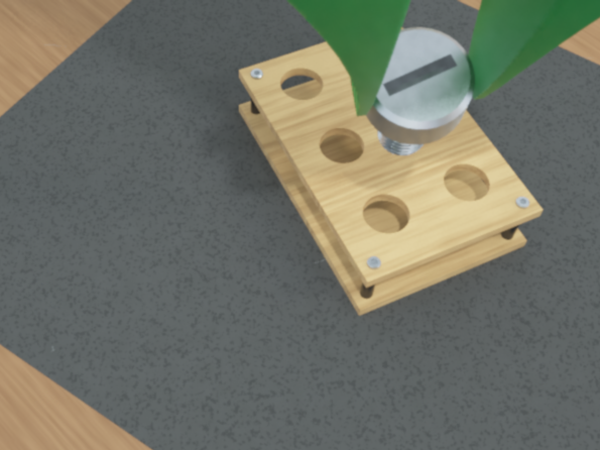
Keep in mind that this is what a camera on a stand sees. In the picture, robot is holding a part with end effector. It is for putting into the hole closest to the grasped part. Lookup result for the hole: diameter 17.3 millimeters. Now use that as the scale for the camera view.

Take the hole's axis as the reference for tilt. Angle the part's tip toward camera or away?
toward
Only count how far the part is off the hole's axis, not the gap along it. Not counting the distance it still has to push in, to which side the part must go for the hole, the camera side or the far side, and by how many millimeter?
To the camera side, 1.9 mm.
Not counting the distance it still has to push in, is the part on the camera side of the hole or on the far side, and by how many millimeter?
On the far side, 1.9 mm.
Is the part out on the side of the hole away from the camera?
Yes
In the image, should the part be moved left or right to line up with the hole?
Right
